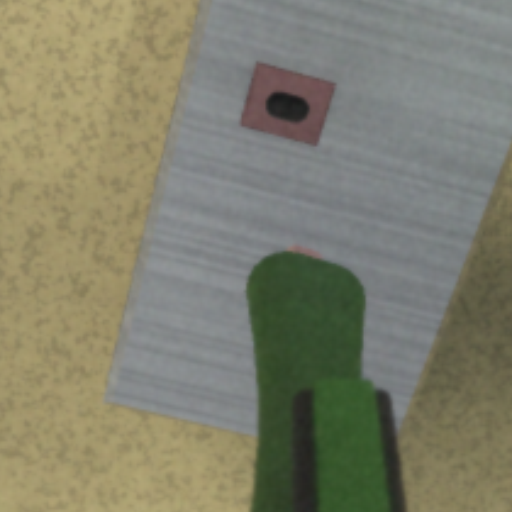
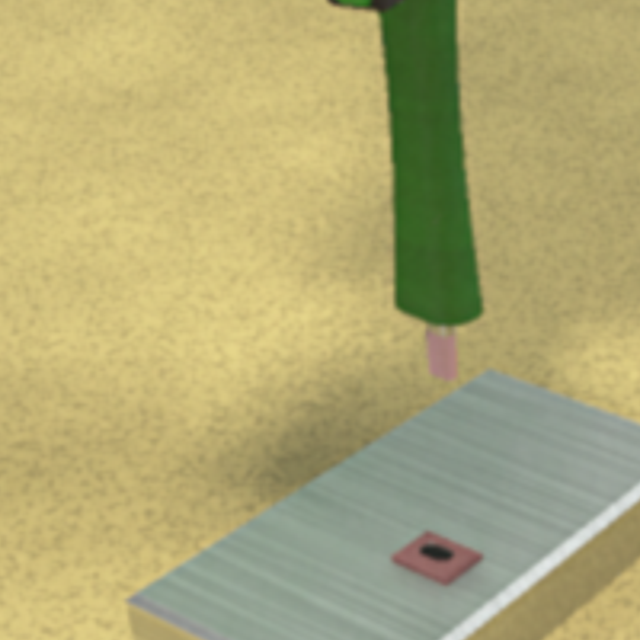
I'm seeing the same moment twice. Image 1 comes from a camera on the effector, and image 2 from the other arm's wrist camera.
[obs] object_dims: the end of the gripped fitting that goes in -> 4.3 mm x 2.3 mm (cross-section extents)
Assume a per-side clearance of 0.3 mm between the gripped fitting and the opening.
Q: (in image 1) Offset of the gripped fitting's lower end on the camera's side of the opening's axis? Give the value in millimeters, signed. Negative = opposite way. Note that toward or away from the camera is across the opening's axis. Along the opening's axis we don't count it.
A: -8.9

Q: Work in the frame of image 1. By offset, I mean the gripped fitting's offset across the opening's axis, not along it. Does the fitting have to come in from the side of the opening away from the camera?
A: Yes

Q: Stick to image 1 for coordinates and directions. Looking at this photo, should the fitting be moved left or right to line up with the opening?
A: It should be moved left.

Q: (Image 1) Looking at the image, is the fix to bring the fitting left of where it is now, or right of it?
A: The fix is to bring it left.

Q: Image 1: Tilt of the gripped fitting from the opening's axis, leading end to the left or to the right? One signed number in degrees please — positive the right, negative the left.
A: 0

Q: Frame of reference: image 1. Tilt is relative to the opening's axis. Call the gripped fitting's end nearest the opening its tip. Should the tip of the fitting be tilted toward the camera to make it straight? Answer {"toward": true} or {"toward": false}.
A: {"toward": true}

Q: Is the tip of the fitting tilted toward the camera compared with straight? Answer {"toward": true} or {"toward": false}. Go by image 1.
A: {"toward": false}
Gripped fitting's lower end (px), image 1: (304, 257)
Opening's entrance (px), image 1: (287, 107)
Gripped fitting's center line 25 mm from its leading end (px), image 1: (308, 364)
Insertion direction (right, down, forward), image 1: [0.00, -0.56, 0.83]
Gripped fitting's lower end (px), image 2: (443, 373)
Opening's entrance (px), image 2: (436, 552)
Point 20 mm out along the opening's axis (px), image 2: (428, 422)
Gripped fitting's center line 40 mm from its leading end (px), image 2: (421, 70)
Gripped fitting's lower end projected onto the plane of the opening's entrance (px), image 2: (452, 515)
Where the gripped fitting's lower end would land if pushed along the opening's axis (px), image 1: (300, 179)
